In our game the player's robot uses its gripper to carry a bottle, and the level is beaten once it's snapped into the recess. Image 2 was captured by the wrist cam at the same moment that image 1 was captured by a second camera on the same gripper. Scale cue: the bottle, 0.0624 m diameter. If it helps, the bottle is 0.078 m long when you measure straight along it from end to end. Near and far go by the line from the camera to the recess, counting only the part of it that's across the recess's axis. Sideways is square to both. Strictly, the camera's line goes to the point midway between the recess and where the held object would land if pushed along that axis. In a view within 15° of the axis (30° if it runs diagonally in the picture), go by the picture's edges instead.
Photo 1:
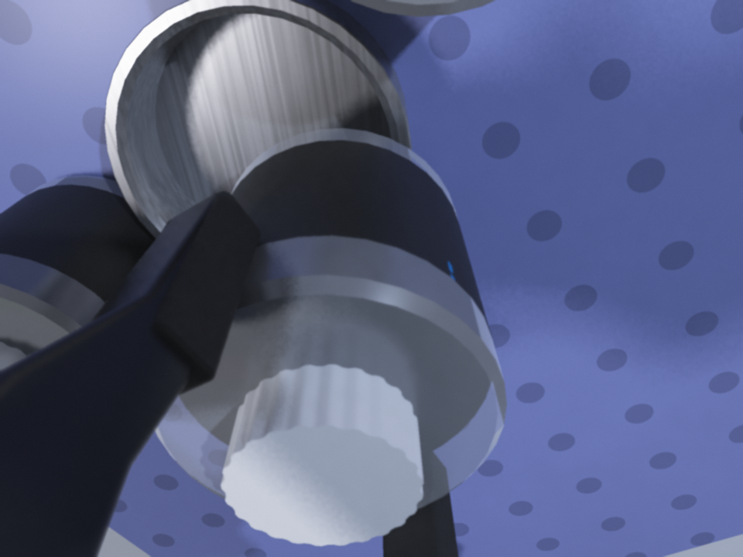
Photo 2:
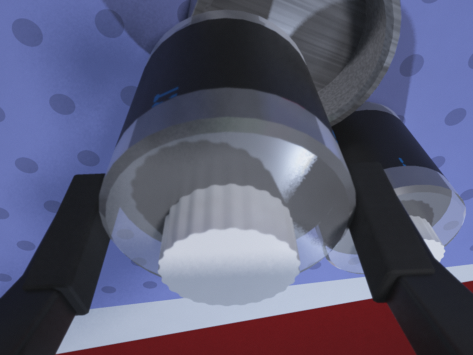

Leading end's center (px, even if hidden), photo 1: (342, 237)
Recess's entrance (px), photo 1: (259, 162)
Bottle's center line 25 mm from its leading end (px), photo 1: (338, 291)
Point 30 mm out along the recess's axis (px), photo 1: (232, 209)
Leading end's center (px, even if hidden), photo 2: (226, 94)
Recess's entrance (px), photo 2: (293, 55)
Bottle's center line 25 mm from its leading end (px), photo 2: (227, 132)
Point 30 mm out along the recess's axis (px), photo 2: (313, 94)
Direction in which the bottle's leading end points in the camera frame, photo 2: [-0.03, -0.68, 0.73]
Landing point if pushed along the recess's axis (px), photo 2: (225, 84)
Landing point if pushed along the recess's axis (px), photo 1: (344, 225)

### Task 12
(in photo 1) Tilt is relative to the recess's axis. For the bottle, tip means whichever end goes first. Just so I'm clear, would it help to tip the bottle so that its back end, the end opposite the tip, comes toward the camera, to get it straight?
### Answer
Yes

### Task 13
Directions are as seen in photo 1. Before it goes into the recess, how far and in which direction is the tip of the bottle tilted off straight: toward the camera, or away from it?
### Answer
2° toward the camera

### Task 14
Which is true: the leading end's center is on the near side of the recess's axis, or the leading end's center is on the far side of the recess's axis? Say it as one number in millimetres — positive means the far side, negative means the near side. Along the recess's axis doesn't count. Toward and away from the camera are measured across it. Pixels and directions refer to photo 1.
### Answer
9.5

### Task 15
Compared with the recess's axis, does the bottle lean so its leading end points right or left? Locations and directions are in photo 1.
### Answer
Left
